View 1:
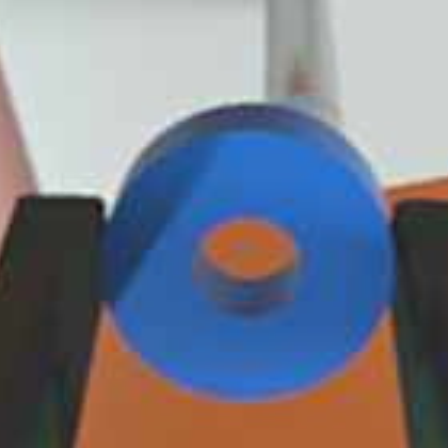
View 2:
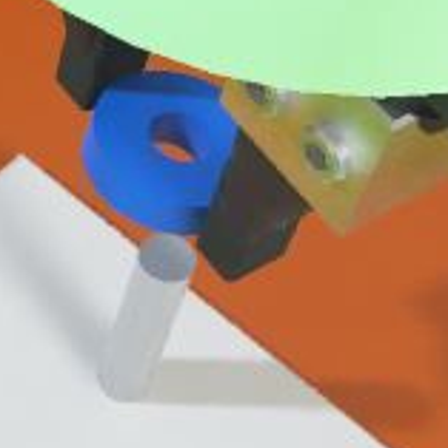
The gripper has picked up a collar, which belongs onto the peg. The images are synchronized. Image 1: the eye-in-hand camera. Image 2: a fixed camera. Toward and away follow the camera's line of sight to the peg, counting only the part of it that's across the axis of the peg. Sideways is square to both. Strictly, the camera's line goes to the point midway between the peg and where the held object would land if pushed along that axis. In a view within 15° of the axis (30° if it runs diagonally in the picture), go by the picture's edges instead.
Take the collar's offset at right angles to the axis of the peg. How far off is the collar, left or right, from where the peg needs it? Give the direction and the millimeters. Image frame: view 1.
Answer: 4.0 mm left

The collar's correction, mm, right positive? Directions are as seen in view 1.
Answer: 4.0 mm

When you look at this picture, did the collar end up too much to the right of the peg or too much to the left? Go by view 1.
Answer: left

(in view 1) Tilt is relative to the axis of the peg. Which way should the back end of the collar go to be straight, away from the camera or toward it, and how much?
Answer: Away from the camera, 9 degrees.

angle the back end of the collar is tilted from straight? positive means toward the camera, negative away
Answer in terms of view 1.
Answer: +9°

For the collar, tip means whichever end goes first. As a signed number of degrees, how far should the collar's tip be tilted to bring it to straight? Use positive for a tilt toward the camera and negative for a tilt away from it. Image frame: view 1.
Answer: +9°
